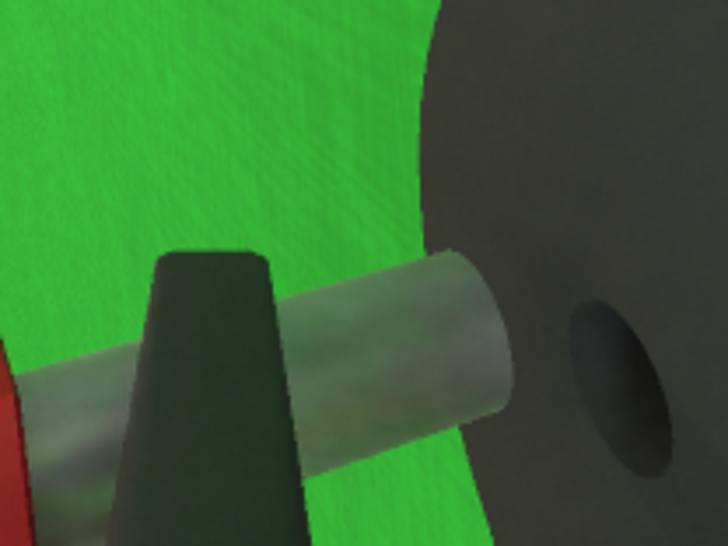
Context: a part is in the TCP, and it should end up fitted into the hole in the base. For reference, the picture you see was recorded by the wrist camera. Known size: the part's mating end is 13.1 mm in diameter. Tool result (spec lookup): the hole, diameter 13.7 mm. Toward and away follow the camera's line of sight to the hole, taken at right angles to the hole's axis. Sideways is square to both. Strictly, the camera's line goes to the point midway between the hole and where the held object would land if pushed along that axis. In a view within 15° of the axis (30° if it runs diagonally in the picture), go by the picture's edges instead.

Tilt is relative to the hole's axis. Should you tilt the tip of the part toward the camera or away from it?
toward
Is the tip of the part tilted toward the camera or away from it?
away
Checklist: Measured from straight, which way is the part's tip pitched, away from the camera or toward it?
The tip is pitched 3° away from the camera.
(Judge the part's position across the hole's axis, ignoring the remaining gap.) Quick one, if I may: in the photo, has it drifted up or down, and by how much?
Up, 7.3 mm
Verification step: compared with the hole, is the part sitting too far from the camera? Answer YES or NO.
YES
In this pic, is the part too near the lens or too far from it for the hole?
Too far
